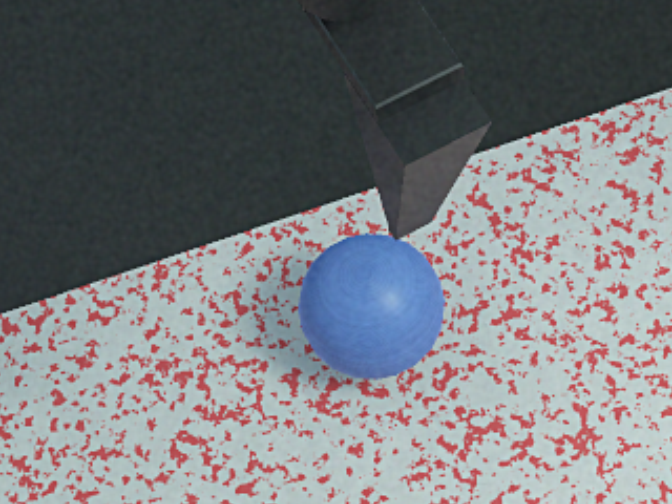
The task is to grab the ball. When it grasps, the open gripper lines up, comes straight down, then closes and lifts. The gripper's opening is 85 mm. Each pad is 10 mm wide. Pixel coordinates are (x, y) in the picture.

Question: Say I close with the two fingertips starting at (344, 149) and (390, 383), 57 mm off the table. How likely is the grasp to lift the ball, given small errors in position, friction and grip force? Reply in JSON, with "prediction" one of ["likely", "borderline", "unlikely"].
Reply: {"prediction": "unlikely"}
